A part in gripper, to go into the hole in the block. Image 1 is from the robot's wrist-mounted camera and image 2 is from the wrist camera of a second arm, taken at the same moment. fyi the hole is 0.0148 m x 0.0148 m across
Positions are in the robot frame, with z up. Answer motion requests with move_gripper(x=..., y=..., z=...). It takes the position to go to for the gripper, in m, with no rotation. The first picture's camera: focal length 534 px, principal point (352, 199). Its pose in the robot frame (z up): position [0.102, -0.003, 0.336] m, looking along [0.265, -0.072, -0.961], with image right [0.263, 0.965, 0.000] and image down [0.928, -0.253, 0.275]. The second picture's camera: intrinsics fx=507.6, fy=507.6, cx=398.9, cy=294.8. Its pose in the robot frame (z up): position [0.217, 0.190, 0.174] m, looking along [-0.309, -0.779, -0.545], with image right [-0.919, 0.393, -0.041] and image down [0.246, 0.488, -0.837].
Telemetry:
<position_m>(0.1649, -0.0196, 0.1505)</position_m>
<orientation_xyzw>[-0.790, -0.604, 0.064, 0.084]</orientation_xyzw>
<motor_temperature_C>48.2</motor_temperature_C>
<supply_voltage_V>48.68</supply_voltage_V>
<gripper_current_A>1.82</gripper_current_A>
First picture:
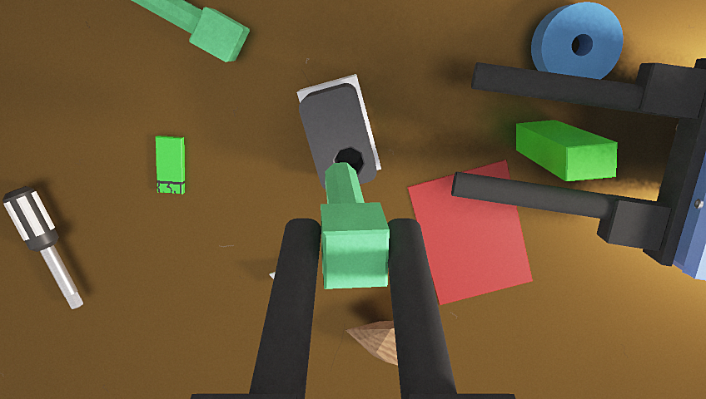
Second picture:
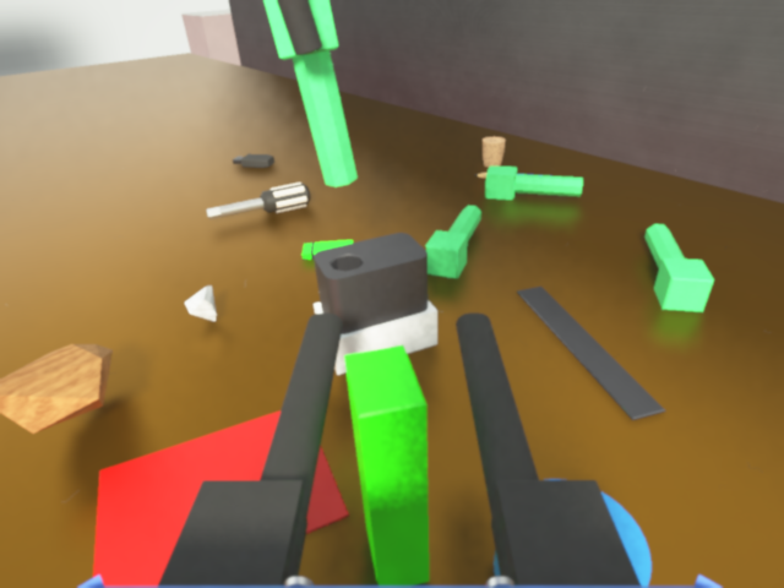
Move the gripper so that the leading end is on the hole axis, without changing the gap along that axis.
move_gripper(x=0.1673, y=-0.0165, z=0.1505)
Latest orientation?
[-0.790, -0.604, 0.064, 0.084]
